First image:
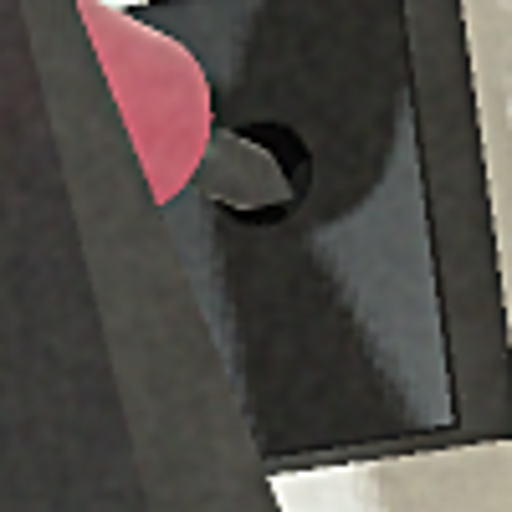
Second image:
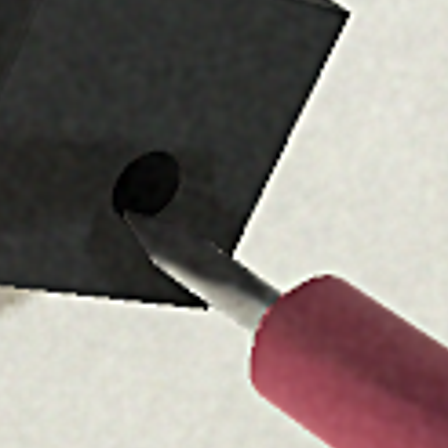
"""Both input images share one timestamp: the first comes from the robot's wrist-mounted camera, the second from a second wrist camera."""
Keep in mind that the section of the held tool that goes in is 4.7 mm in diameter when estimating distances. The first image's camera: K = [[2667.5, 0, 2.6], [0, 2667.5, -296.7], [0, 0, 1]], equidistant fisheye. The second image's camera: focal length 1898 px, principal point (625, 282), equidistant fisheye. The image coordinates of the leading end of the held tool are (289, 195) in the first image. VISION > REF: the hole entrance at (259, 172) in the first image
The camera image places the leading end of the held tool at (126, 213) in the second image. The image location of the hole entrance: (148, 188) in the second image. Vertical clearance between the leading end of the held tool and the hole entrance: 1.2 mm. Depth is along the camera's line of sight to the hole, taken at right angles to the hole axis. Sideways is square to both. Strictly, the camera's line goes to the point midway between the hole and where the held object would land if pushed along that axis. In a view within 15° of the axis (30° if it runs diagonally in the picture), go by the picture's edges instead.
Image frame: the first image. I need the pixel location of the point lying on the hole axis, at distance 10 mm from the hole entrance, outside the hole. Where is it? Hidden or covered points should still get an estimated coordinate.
(211, 154)
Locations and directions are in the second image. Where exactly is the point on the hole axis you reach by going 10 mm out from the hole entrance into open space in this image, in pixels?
(204, 240)
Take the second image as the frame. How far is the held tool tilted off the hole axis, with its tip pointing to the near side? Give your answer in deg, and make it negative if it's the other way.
1.8
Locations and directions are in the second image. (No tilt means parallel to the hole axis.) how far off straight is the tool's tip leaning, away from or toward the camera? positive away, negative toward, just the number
-1.8°
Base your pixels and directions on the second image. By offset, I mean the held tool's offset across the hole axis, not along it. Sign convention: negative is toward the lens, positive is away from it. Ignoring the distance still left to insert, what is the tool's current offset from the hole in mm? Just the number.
-1.0
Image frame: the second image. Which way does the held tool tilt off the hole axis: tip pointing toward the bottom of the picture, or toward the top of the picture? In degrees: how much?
down, 6.3°
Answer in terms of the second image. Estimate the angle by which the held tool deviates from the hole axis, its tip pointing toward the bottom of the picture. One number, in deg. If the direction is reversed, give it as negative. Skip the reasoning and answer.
6.3
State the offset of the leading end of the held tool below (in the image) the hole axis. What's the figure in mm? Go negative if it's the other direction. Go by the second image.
3.2
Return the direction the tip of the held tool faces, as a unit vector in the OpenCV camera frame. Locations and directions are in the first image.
[0.50, 0.34, 0.80]
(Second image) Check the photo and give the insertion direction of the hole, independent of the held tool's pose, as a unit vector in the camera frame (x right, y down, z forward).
[-0.67, -0.51, 0.54]
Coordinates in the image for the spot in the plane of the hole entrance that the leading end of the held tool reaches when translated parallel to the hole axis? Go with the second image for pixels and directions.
(120, 207)
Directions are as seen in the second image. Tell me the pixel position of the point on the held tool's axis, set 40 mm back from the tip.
(417, 417)
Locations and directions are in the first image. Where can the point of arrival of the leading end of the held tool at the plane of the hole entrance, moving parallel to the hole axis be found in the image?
(294, 197)
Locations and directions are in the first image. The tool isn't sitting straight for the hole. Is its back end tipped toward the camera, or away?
Away
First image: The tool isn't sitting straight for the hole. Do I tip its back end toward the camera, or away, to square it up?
Toward
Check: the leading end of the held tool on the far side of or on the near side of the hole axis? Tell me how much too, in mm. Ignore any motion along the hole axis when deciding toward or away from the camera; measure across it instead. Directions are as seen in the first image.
near side, 3.3 mm
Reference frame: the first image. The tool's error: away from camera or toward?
Toward the camera.
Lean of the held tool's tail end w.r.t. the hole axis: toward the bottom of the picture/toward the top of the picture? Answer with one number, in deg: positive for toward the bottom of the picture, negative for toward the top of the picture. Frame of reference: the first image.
-1.4
